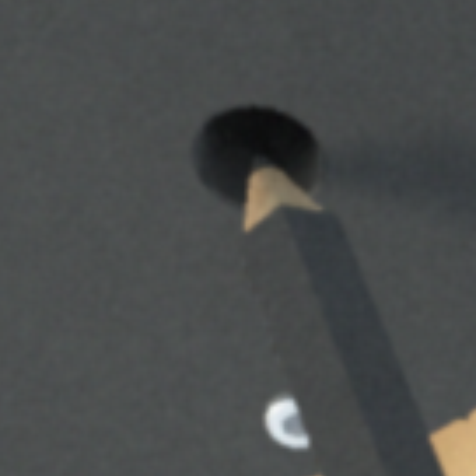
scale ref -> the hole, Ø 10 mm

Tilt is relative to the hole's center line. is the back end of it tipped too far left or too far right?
right

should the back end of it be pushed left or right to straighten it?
left
